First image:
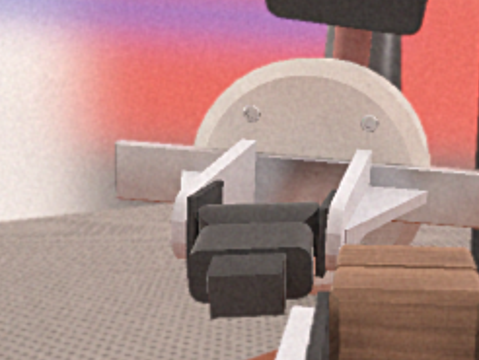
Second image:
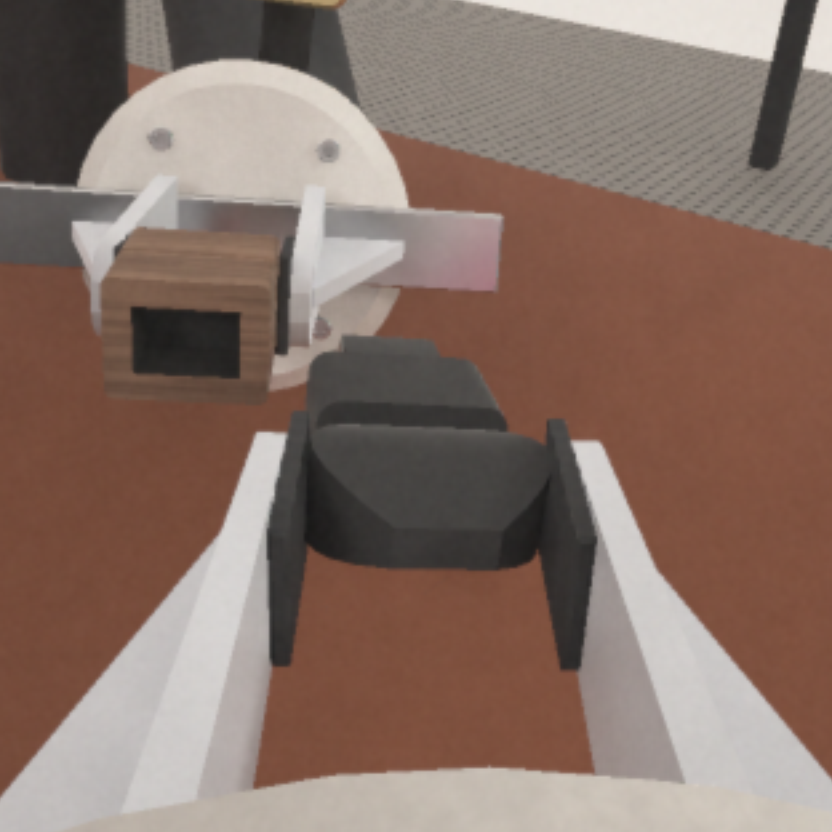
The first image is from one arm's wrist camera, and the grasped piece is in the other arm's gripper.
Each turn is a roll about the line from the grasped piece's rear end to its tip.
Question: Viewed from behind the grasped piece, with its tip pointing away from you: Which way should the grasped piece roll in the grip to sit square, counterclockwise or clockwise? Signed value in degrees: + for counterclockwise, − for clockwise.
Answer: 4
